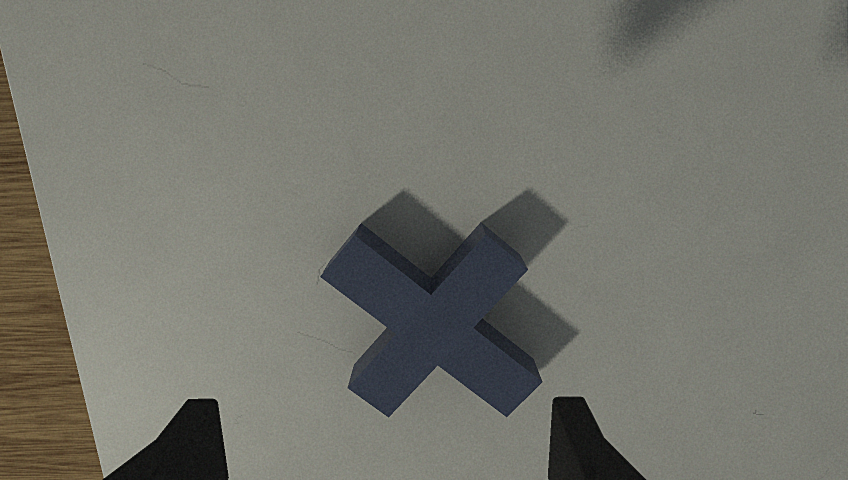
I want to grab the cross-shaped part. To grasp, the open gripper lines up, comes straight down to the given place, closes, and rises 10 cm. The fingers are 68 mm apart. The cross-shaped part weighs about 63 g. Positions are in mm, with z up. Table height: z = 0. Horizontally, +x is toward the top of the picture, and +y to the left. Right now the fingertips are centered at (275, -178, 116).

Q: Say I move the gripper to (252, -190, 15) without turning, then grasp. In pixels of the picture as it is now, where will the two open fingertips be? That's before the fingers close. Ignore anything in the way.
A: (352, 326) and (518, 325)

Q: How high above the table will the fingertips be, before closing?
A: 15 mm

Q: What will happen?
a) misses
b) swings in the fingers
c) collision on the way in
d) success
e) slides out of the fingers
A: d
